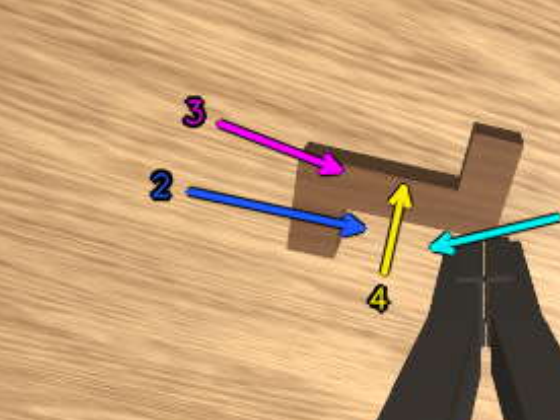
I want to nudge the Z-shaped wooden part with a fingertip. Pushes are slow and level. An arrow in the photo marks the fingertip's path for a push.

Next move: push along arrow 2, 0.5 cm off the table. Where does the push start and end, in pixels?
From [190, 191] to [361, 228]

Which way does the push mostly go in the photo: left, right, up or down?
right

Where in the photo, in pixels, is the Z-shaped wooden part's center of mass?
[402, 192]

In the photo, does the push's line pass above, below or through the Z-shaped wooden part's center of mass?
Below it

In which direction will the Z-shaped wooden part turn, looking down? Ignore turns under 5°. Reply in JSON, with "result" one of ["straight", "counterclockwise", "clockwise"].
{"result": "counterclockwise"}
